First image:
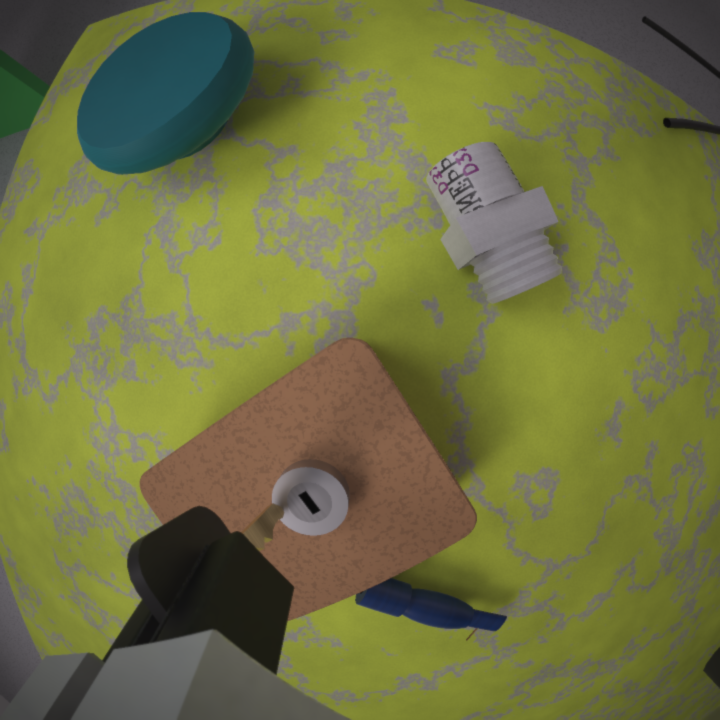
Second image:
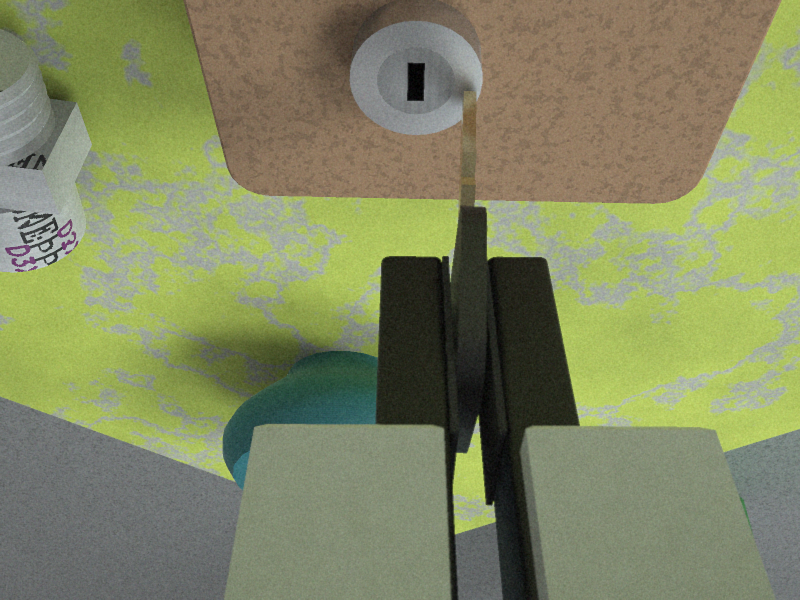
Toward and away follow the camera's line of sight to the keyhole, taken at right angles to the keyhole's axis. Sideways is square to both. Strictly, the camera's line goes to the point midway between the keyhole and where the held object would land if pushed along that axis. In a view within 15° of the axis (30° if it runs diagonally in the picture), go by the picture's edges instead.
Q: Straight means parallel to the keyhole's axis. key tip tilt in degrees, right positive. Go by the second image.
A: 2
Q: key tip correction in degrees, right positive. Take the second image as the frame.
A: -2
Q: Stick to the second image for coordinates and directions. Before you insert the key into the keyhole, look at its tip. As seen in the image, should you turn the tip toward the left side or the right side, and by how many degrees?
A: The left side, 2 degrees
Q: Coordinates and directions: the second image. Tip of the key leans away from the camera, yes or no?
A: No
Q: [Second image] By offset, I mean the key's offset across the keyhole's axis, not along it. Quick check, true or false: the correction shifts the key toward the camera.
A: True
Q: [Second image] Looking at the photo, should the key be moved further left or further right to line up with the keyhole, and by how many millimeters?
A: Further left, 8.5 mm
